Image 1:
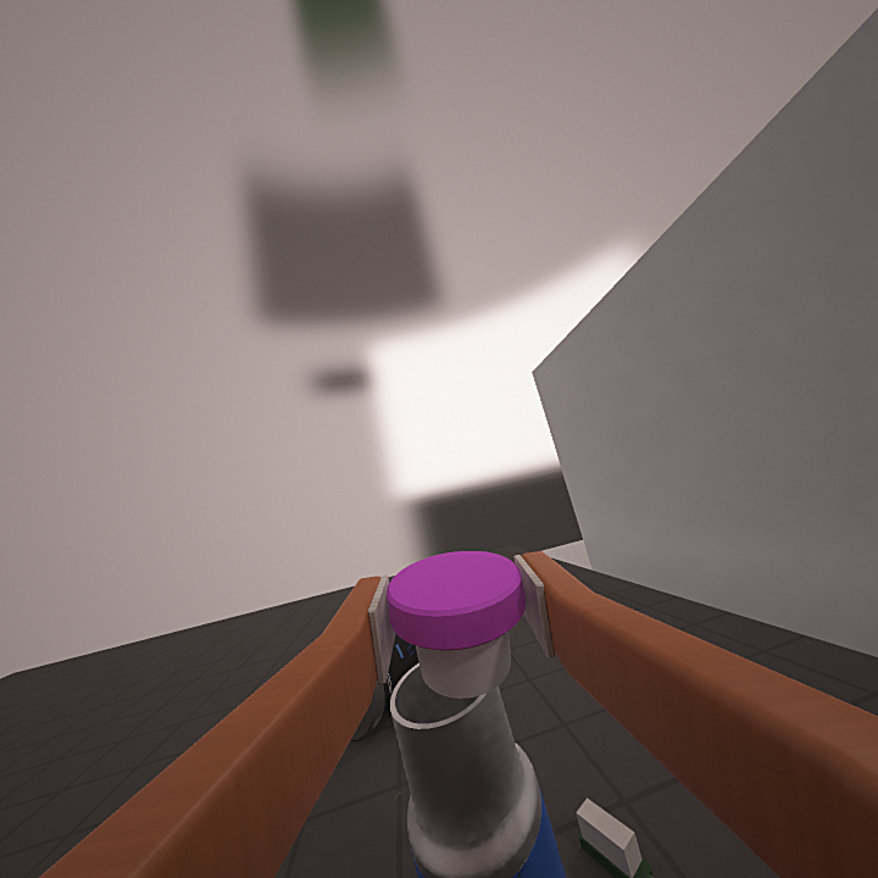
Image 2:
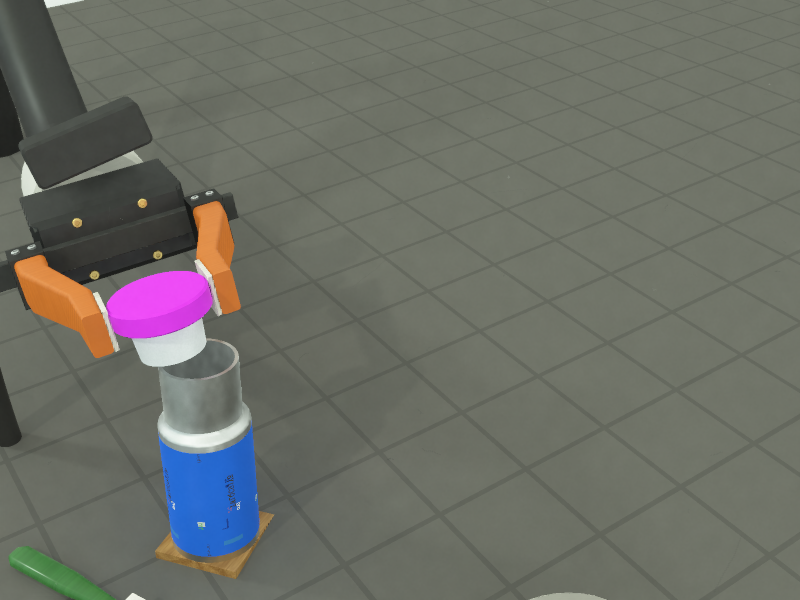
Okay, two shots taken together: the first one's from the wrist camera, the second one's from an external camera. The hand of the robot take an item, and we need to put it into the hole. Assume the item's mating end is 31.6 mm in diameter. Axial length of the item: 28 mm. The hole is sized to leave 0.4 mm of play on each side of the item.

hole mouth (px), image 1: (441, 682)
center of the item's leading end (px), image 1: (465, 660)
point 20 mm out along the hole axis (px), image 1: (425, 620)
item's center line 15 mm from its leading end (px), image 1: (458, 614)
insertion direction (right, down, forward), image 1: [0.28, 0.95, -0.14]
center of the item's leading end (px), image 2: (173, 349)
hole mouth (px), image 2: (198, 358)
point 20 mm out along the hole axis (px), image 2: (194, 319)
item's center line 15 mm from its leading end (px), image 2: (164, 319)
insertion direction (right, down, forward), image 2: [-0.01, 0.88, 0.47]
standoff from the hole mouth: 5.9 mm
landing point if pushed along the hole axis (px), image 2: (174, 360)
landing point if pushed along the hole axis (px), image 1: (470, 679)

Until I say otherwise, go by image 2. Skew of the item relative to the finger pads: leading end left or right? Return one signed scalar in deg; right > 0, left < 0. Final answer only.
0

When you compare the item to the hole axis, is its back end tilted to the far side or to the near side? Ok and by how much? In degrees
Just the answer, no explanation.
4° to the far side

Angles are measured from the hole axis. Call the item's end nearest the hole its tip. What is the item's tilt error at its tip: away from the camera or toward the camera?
The tip is off by 4° toward the camera.

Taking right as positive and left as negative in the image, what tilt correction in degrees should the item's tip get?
-9°

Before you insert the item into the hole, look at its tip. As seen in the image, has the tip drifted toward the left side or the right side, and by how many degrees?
The right side, 9 degrees

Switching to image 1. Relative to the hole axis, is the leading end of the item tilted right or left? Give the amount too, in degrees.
7° left

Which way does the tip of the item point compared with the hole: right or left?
Left

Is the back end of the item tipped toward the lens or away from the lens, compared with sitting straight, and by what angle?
Toward the lens, 7°

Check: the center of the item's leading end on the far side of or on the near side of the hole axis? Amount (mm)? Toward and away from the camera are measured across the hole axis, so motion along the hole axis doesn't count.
4.3 mm to the near side
